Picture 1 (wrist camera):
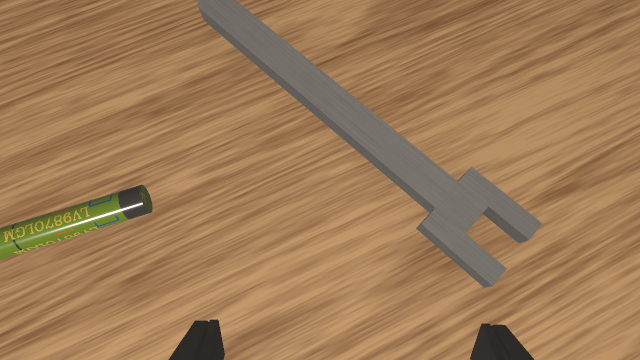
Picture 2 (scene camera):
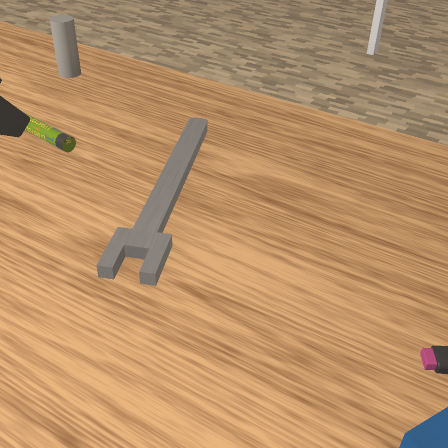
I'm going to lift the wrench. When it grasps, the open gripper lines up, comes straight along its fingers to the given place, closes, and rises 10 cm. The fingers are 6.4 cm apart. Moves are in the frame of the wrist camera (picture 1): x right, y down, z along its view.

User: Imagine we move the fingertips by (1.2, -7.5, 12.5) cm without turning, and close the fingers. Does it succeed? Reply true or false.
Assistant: false
